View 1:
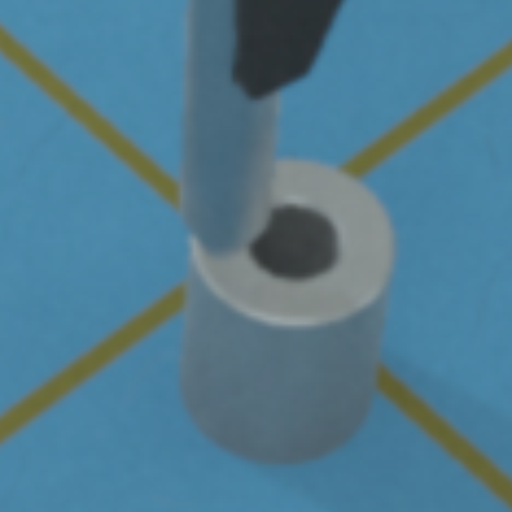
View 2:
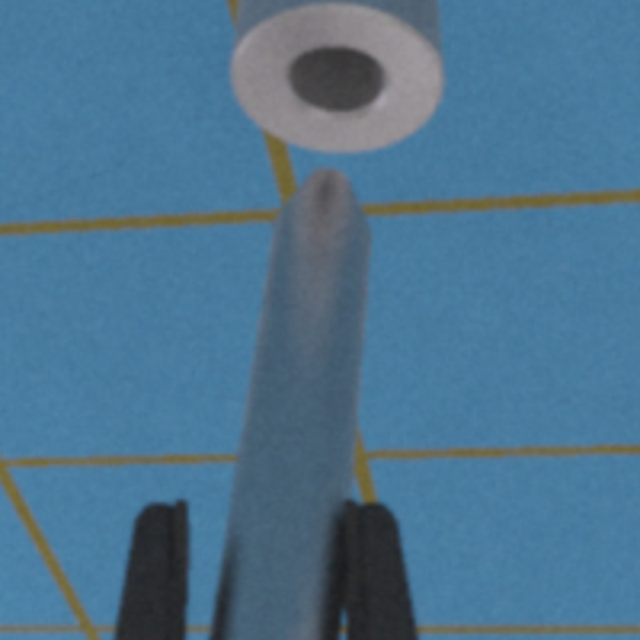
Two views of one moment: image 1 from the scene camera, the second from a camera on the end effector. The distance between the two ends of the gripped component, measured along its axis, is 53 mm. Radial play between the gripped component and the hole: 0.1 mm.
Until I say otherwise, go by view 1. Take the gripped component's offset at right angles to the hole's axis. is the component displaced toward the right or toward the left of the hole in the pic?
toward the left
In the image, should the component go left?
No
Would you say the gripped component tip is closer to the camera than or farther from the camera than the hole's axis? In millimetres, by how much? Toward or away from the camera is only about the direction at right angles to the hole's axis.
4.7 mm closer
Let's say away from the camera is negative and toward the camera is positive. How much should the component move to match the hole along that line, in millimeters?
-4.7 mm
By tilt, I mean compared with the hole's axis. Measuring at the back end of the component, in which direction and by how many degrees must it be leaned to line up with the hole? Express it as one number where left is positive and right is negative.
-1.6°
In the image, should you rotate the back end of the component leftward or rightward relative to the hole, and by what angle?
Rightward, 1.6°
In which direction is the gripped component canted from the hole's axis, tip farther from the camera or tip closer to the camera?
Closer
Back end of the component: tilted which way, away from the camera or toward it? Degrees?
Away from the camera, 4.1°
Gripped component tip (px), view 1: (223, 244)
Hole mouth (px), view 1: (294, 238)
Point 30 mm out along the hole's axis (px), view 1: (318, 40)
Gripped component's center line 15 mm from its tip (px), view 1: (229, 137)
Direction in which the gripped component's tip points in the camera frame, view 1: [-0.02, 0.72, 0.70]
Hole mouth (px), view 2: (336, 84)
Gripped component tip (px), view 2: (328, 182)
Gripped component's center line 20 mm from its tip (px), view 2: (303, 399)
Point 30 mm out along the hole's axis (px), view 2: (328, 425)
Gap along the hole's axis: 4.3 mm
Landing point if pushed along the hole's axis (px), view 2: (329, 142)
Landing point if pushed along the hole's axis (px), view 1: (220, 270)
